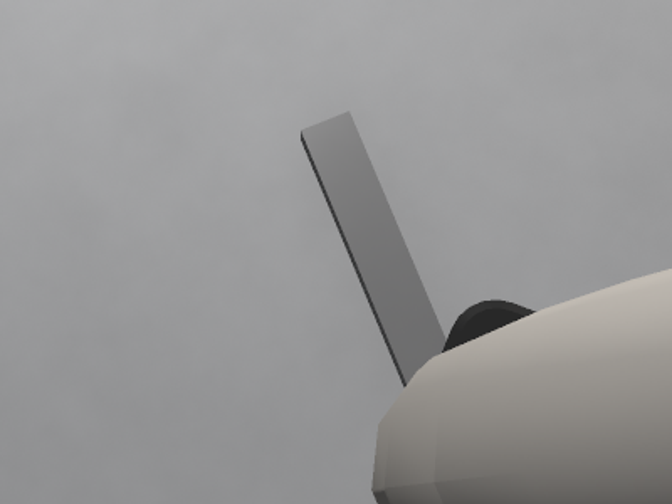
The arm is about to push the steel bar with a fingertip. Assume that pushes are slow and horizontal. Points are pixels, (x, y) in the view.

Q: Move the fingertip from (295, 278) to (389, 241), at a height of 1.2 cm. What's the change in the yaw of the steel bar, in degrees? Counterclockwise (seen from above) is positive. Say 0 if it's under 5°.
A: -19
